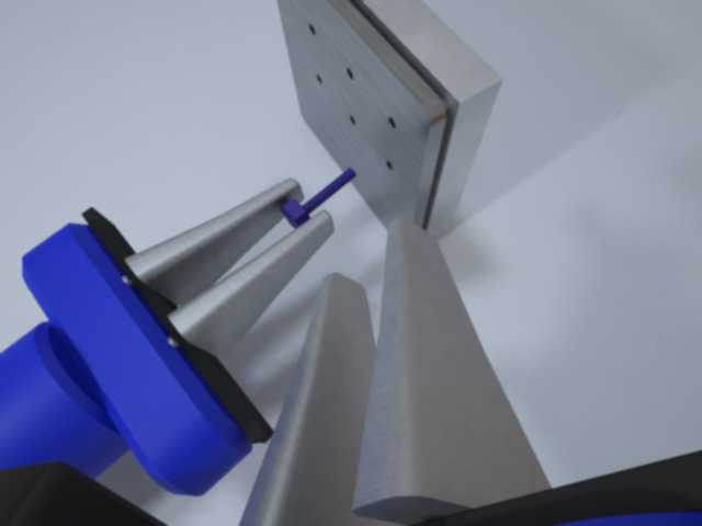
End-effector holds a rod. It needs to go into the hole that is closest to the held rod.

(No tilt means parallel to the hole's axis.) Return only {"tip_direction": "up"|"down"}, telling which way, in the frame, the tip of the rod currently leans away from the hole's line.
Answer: {"tip_direction": "up"}
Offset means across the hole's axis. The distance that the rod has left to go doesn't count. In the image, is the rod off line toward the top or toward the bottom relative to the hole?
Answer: Toward the top
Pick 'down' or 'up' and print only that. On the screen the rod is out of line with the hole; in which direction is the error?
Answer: up
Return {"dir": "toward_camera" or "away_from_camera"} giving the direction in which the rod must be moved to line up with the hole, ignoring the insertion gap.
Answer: {"dir": "away_from_camera"}
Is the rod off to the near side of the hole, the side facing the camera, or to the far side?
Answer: near
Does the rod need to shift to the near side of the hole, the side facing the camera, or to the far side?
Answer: far
